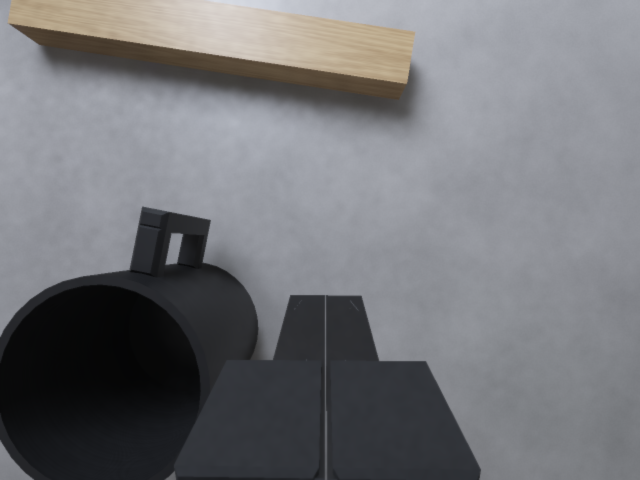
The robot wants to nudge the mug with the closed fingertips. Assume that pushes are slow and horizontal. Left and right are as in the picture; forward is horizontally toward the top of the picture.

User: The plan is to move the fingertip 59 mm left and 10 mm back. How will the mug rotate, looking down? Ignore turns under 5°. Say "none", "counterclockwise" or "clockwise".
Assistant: none

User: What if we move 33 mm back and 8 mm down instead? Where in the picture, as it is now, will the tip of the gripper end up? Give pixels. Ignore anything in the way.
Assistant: (325, 391)

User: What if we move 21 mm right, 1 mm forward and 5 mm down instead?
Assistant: (378, 311)

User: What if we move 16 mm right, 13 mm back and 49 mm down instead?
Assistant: (354, 319)

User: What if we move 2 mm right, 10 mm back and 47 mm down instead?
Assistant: (328, 313)

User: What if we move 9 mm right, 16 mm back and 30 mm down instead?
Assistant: (344, 334)

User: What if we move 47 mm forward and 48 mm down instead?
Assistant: (325, 210)

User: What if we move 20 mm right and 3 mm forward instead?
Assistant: (378, 309)
